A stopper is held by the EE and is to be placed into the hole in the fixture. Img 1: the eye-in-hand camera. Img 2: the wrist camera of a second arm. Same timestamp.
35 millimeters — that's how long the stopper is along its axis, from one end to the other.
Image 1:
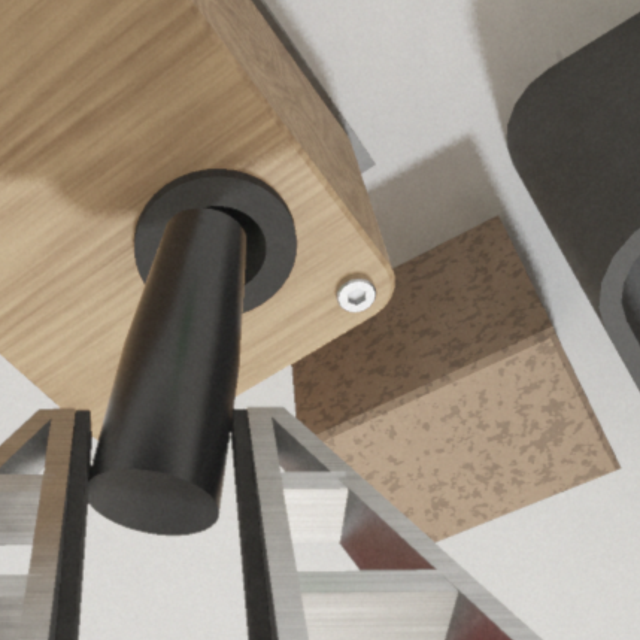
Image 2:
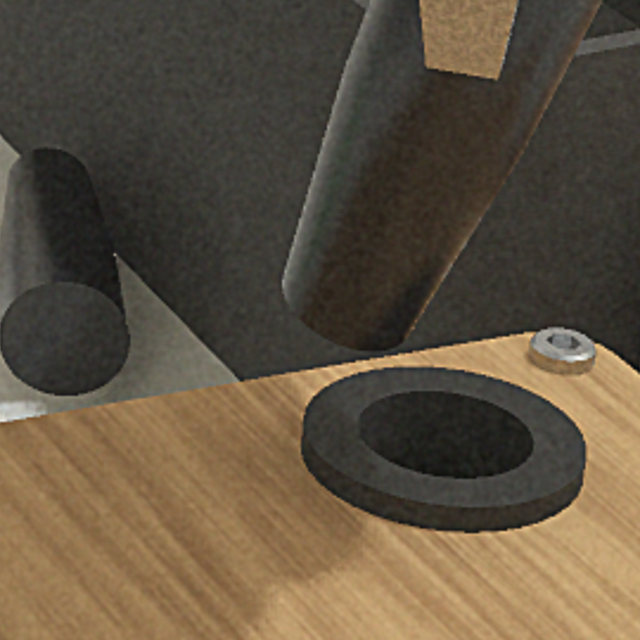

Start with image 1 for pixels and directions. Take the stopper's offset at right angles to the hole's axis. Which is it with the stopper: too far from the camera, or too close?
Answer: Too close to the camera, 8 mm.
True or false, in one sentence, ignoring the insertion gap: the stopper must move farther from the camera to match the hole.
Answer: True, it must move farther from the camera.
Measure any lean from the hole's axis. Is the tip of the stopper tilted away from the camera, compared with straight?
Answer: No
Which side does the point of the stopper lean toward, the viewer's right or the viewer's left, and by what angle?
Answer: The viewer's right, 11.8°
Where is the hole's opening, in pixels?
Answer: (215, 251)
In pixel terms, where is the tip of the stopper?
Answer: (205, 237)
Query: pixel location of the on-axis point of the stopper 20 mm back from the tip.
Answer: (176, 380)
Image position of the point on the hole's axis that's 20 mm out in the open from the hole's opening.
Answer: (223, 345)
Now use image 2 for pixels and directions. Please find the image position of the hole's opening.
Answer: (446, 433)
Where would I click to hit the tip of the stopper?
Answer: (347, 303)
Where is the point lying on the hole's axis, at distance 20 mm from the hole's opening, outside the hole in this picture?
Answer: (476, 171)
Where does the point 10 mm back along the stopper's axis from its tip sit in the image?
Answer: (397, 192)
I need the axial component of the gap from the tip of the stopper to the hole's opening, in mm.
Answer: 10
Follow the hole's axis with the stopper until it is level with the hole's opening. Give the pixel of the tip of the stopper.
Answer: (336, 428)
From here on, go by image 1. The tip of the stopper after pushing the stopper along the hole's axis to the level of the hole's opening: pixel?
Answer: (202, 196)
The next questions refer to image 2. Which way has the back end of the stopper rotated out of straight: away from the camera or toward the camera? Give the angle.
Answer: Toward the camera, 12.1°
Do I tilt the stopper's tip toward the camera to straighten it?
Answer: Yes.
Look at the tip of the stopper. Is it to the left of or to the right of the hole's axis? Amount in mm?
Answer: 8 mm left
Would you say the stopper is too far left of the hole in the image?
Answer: Yes
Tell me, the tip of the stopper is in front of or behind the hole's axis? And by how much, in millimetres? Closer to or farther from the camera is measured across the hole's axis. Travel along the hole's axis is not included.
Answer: 1 mm in front
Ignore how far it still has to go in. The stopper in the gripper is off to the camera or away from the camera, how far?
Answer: To the camera, 1 mm.
